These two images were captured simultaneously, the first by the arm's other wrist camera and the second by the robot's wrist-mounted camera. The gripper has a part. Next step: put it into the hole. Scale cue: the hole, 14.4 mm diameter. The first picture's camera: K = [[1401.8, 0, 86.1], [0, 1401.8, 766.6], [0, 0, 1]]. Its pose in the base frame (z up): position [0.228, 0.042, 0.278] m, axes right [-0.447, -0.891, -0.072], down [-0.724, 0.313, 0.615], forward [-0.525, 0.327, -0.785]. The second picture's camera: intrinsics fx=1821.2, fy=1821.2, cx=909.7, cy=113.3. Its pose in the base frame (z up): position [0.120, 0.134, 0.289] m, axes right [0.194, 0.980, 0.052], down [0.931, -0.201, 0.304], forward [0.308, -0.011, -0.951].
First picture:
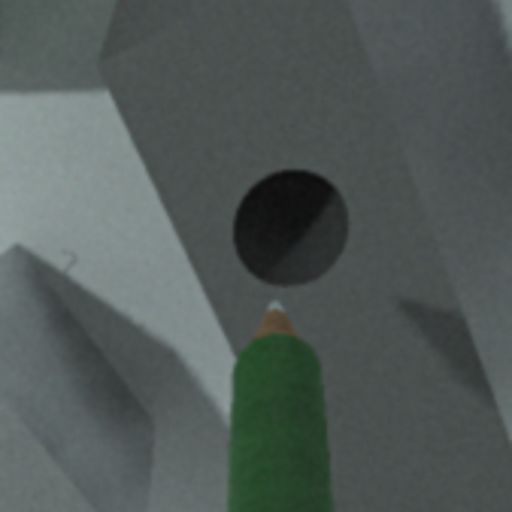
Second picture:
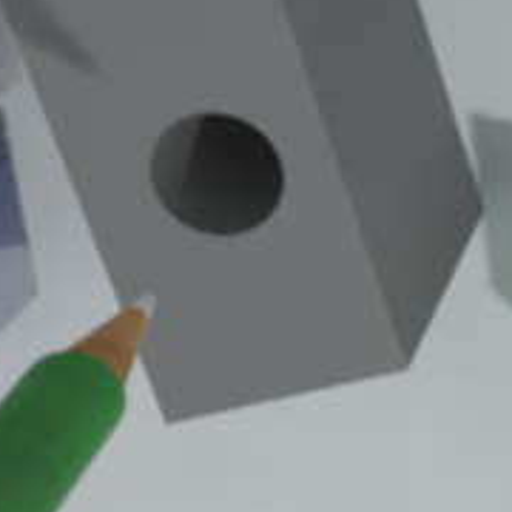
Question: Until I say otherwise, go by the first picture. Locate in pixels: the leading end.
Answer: (275, 304)
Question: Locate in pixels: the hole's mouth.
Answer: (290, 229)
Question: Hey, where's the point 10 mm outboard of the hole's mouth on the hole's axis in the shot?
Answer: (294, 255)
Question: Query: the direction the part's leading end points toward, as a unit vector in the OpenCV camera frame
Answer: [0.10, -0.61, 0.79]
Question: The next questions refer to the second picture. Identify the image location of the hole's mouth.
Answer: (217, 174)
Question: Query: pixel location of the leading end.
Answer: (151, 296)
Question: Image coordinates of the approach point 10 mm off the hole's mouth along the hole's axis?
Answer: (187, 207)
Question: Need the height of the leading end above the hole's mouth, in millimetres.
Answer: 29.4 mm
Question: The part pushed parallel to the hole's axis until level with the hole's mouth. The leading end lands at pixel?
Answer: (243, 189)
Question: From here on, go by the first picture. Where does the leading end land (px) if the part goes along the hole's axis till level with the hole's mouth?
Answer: (267, 220)
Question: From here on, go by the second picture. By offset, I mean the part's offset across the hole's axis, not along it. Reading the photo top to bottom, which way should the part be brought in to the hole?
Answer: Toward the top
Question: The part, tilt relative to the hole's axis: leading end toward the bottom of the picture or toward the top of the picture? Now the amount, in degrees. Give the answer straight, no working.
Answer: up, 1°
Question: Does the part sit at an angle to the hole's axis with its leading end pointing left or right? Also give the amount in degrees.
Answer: left, 1°
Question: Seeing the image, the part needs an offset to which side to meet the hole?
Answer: The left
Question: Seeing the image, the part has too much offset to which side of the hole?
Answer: The right
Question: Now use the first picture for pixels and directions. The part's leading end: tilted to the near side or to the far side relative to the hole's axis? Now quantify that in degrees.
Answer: far side, 1°
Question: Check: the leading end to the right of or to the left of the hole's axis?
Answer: left
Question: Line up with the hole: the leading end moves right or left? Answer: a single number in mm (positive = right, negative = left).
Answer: 2.7
